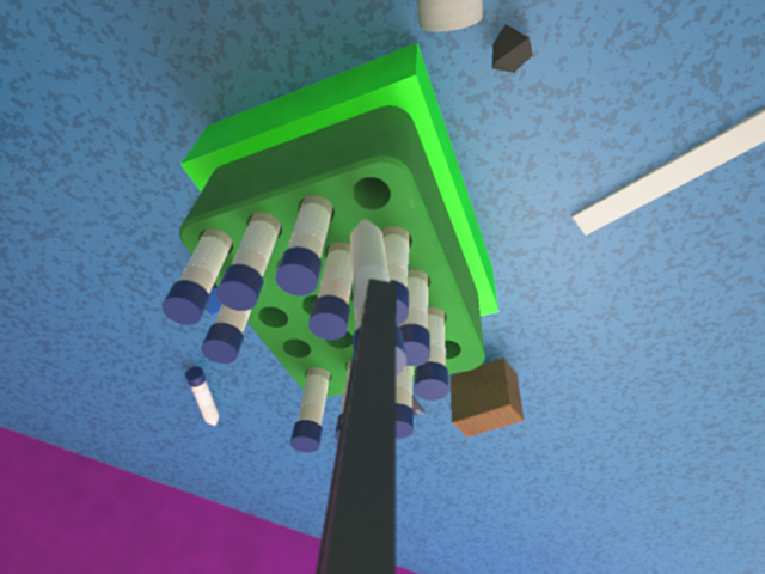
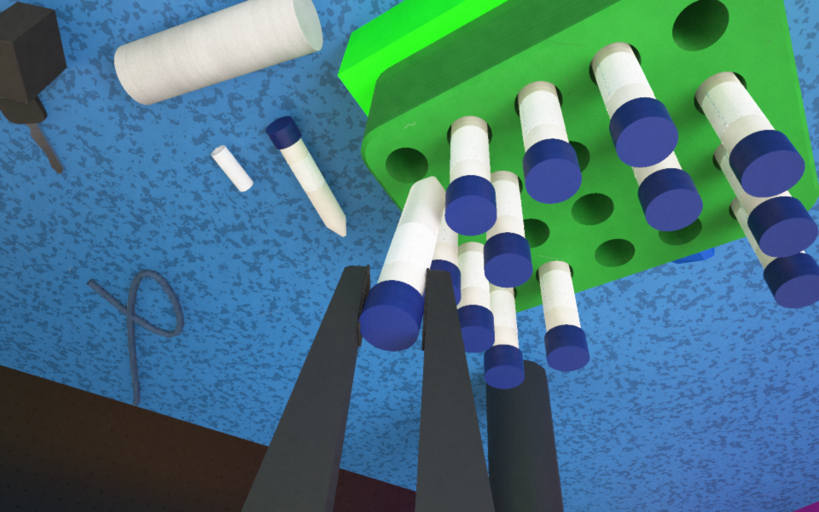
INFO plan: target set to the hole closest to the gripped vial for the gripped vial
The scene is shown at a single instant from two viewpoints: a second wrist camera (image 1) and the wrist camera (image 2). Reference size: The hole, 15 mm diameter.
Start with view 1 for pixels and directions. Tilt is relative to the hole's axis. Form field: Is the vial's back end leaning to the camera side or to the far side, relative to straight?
The back end leans 6.1° to the camera side.

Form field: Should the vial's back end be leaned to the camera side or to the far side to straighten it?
The back end should be leaned 6.1° to the far side.

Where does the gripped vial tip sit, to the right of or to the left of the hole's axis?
Left

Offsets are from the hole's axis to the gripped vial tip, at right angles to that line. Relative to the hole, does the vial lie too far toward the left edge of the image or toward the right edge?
It lies too far toward the left edge.

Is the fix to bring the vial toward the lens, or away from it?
Toward the lens, 9.2 mm.

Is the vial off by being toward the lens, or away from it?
Away from the lens, 9.2 mm.

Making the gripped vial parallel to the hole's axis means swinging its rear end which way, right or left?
Left

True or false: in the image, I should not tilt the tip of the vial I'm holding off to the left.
True
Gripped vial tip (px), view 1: (364,222)
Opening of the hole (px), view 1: (371,193)
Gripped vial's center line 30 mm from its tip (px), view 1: (369,267)
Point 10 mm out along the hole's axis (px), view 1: (369,208)
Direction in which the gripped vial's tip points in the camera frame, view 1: [-0.09, -0.62, 0.78]
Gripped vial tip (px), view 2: (432,180)
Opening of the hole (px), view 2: (406,165)
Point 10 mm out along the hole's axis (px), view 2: (404,182)
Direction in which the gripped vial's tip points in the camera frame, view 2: [0.17, -0.57, 0.80]
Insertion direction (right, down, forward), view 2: [0.06, -0.68, 0.73]
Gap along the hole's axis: 6.9 mm
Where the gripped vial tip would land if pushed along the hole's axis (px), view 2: (433,168)
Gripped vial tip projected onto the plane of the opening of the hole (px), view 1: (366,212)
